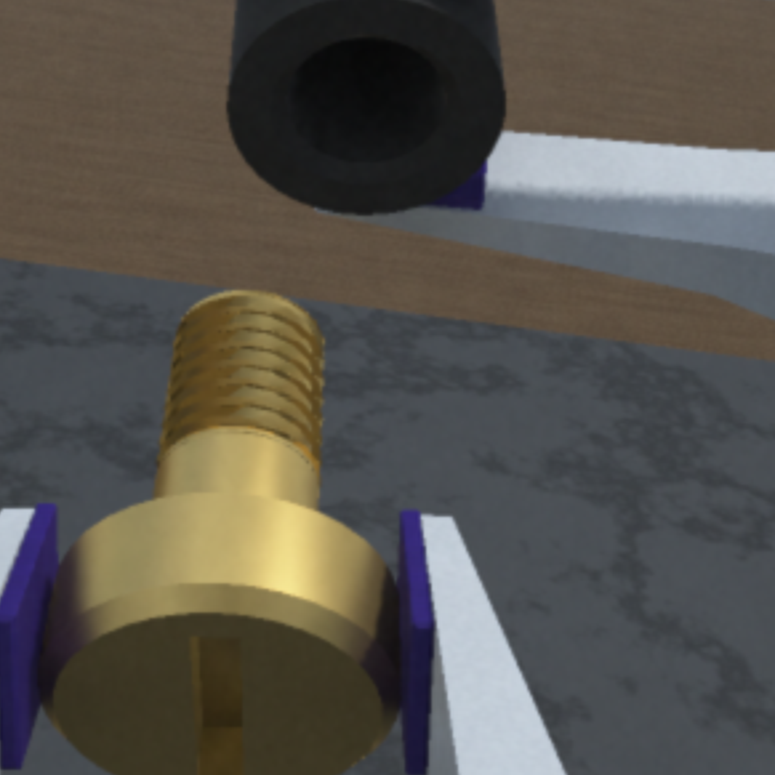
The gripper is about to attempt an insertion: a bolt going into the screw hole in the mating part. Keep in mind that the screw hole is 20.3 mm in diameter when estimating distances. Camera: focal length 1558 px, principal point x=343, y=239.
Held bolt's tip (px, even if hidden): x=249, y=341
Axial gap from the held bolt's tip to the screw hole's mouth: 15.8 mm
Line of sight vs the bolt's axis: 44°
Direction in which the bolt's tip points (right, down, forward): [0.01, -0.64, 0.77]
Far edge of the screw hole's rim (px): x=362, y=172
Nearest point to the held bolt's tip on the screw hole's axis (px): x=367, y=195
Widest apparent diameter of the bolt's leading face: 139 px
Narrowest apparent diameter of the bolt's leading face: 100 px
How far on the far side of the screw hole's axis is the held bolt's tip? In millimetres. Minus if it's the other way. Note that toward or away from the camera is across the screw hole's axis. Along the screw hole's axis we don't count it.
+26.1
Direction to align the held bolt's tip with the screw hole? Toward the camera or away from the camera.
Toward
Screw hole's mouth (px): x=366, y=112
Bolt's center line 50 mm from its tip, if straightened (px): x=228, y=683
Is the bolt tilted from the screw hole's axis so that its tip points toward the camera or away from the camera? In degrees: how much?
Away, 3°
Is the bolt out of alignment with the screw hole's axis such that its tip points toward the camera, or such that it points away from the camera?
Away
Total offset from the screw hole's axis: 29.7 mm
